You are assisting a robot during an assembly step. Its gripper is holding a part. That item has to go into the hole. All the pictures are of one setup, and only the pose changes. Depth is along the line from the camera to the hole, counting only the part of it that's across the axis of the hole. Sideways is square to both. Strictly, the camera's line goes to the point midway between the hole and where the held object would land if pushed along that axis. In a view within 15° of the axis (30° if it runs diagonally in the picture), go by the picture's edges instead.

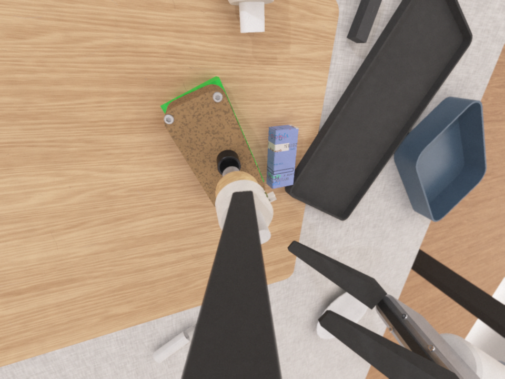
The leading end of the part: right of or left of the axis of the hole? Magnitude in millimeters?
0 mm
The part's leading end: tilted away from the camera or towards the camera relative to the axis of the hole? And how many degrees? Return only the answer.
away, 1°
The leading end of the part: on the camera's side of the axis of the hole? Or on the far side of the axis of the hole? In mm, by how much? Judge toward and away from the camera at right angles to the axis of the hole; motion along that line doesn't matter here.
0 mm

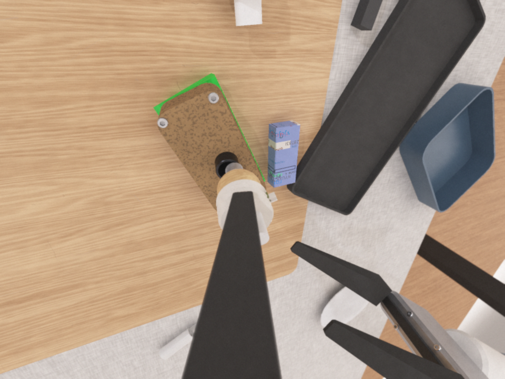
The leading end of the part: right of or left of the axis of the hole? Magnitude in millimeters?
right, 4 mm
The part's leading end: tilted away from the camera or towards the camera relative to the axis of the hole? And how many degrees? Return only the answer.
away, 1°

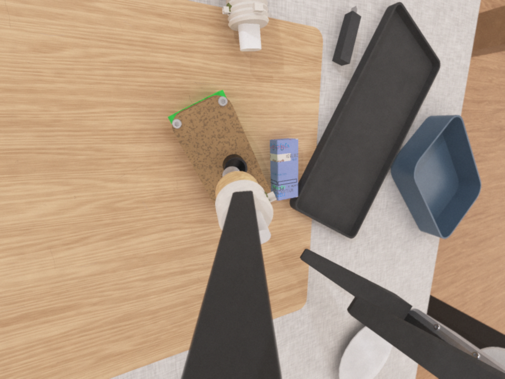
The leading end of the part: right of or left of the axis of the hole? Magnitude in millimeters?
left, 5 mm
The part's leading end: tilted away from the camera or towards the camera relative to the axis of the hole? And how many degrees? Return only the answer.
towards, 11°

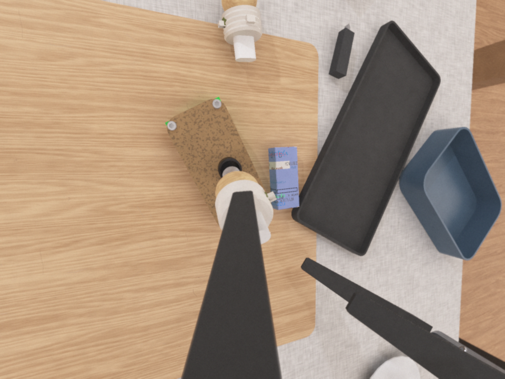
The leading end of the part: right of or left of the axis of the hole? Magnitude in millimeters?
0 mm
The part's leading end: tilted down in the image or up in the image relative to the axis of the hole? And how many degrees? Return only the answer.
up, 20°
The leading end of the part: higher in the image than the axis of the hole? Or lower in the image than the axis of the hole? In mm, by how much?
lower, 2 mm

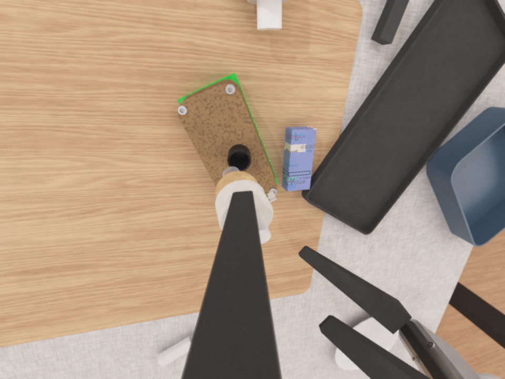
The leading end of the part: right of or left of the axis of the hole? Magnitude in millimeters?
left, 6 mm
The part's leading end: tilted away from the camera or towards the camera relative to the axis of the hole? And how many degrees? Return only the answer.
towards, 2°
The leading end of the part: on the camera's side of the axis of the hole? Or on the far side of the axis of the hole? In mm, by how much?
far side, 6 mm

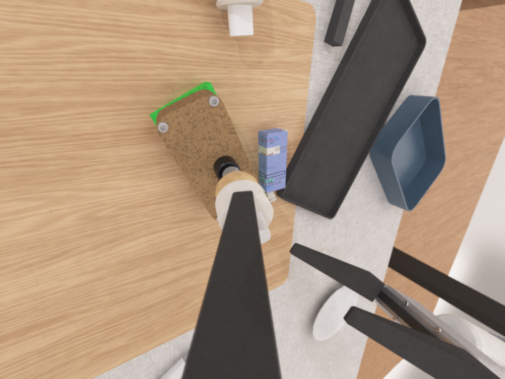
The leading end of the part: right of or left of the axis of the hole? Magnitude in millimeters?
right, 1 mm
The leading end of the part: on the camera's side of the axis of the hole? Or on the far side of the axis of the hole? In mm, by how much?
far side, 1 mm
